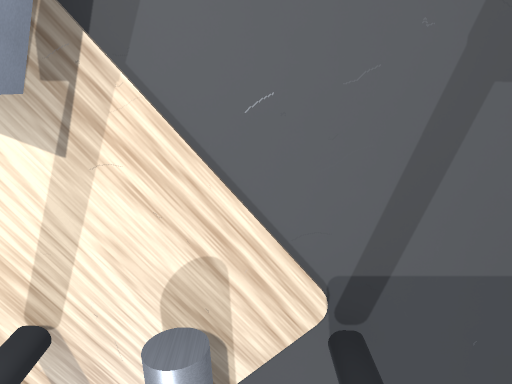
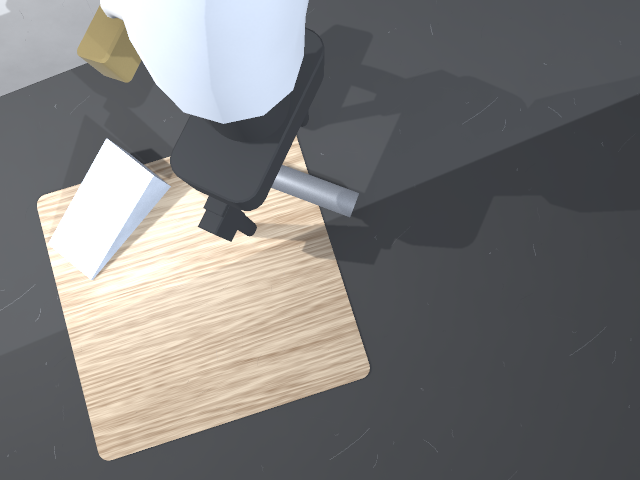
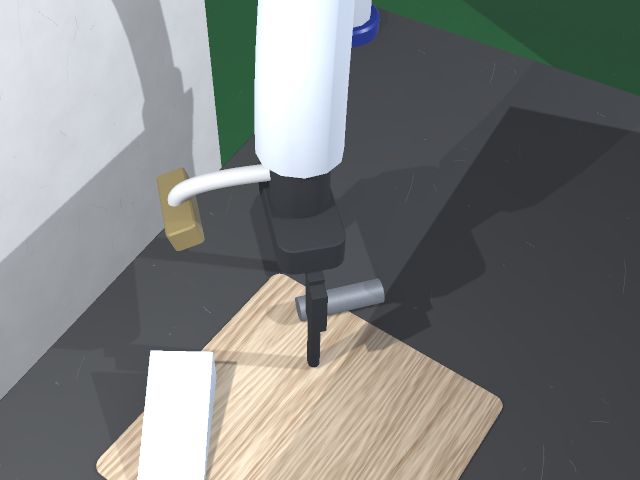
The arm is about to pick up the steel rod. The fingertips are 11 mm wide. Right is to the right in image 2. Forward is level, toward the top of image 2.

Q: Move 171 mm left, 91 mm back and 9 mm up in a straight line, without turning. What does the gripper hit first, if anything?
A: The wedge
